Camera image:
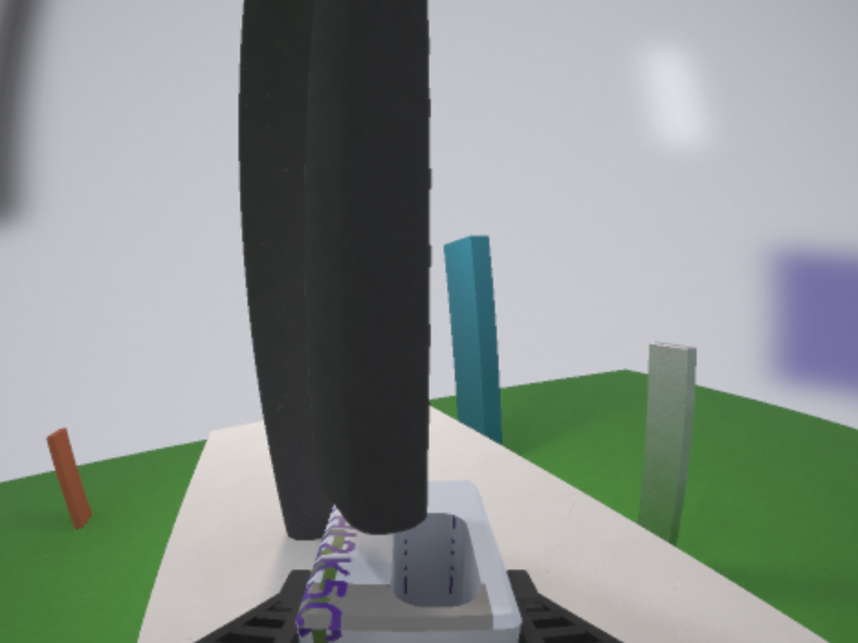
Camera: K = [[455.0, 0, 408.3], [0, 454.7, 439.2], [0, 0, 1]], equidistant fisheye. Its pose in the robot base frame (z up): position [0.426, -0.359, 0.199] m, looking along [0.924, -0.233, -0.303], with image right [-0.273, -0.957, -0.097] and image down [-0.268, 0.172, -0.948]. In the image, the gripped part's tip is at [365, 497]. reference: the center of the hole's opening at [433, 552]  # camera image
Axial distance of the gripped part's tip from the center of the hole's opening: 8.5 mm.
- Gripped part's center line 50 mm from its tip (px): [360, 206]
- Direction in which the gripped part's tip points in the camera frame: [0.00, 0.95, 0.30]
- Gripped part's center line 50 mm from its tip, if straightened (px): [360, 206]
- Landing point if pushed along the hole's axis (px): [367, 538]
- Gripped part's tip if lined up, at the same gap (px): [434, 509]
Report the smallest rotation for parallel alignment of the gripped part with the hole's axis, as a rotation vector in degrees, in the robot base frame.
[0, 0, 0]
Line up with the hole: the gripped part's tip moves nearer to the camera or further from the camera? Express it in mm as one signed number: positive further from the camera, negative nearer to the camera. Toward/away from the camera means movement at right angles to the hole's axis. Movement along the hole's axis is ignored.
-5.3
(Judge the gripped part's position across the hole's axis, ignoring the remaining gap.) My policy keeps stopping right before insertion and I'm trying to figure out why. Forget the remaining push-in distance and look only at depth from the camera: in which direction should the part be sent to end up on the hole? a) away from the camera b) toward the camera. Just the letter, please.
b
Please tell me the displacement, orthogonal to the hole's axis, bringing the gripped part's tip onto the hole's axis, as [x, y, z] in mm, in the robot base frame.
[-8.1, -10.2, -1.2]
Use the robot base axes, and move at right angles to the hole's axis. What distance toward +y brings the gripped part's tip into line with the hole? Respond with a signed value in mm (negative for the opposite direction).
-10.2
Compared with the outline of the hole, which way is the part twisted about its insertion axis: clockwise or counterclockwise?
It's twisted counterclockwise.
